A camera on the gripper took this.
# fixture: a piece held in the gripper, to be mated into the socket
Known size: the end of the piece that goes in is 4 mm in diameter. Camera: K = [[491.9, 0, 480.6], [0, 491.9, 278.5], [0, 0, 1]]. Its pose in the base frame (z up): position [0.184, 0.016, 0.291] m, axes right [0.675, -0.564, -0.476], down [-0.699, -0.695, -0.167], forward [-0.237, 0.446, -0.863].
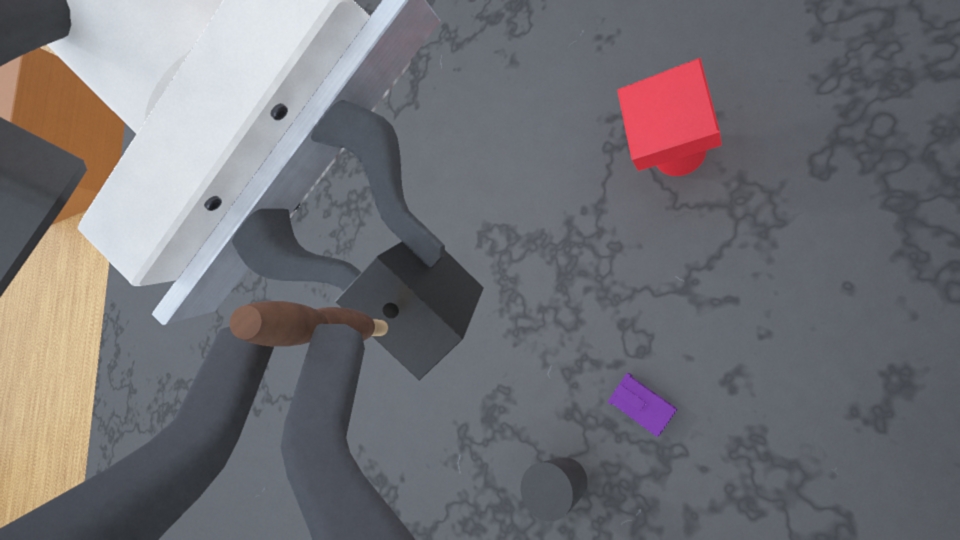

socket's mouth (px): (390, 310)
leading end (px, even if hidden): (381, 327)
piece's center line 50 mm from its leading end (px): (276, 323)
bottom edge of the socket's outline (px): (391, 318)
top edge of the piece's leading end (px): (381, 321)
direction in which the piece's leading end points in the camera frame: [0.12, 0.11, 0.99]
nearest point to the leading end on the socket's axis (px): (381, 320)
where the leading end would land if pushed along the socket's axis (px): (390, 317)

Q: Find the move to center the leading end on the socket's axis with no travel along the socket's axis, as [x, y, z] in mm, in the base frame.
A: [1.4, 1.1, 0.7]

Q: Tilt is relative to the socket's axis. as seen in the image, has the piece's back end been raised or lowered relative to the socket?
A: it's been raised.

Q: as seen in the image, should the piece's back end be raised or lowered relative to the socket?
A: it should be lowered.

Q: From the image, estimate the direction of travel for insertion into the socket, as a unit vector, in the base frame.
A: [0.00, 0.53, -0.85]

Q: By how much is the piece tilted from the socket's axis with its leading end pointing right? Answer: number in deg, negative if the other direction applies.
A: 1.2

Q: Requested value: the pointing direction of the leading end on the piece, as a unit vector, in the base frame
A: [-0.23, 0.29, -0.93]

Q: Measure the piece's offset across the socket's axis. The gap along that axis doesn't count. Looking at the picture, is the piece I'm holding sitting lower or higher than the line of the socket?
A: lower

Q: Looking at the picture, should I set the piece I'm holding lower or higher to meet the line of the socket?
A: higher
